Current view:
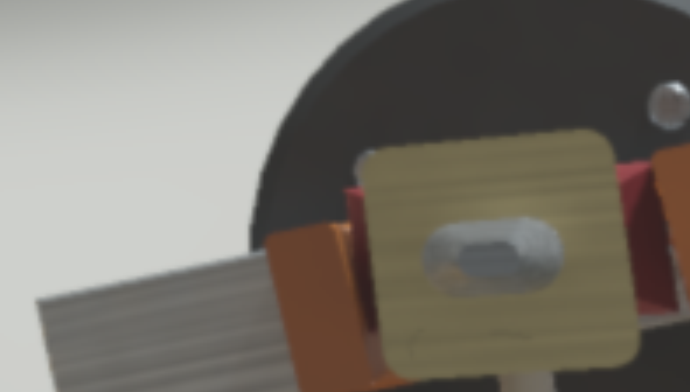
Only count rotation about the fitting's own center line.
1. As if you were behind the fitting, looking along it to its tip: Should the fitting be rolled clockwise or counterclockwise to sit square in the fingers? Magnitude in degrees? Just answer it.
Clockwise, 7°
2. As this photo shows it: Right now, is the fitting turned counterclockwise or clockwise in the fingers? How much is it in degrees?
Clockwise, 7°
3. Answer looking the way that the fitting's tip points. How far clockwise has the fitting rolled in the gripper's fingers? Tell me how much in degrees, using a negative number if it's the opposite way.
-7
